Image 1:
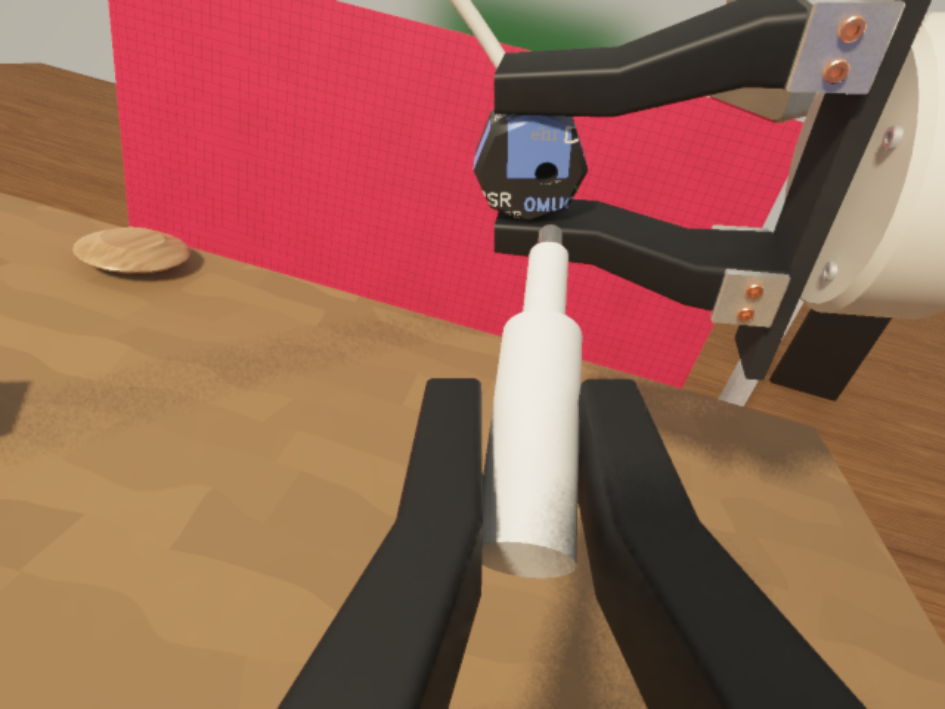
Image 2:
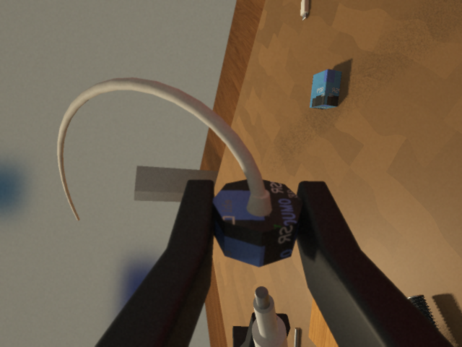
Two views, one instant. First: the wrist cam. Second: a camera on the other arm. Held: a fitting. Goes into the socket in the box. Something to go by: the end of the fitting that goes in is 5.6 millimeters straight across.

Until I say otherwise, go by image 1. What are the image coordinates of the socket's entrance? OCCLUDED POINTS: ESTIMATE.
(546, 173)
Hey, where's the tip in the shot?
(550, 233)
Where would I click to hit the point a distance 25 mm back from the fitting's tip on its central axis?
(544, 309)
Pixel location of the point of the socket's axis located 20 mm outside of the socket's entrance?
(550, 207)
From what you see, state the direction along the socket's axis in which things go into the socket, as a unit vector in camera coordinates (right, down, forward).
[0.05, -0.66, 0.75]
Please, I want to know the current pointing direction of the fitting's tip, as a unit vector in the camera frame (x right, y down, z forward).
[0.14, -0.78, 0.61]
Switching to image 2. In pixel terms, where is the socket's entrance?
(256, 245)
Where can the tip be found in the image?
(261, 292)
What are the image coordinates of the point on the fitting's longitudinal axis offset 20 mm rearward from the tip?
(266, 316)
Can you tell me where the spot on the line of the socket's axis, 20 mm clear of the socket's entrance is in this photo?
(253, 282)
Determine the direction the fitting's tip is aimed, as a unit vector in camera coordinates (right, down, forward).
[-0.17, -0.80, -0.57]
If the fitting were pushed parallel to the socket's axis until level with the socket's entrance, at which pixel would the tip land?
(266, 245)
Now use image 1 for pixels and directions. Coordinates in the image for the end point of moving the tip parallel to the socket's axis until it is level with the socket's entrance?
(545, 186)
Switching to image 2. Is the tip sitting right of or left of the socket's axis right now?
right
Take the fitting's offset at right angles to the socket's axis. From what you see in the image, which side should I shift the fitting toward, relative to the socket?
The left
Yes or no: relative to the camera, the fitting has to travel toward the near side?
Yes
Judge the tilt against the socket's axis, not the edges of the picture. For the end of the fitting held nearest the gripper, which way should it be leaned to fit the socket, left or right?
left
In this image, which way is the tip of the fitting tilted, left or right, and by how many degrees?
Left, 10 degrees
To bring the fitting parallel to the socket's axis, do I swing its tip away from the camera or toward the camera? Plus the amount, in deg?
7° away
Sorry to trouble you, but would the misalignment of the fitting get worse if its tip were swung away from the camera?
No
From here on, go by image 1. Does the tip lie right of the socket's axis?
no
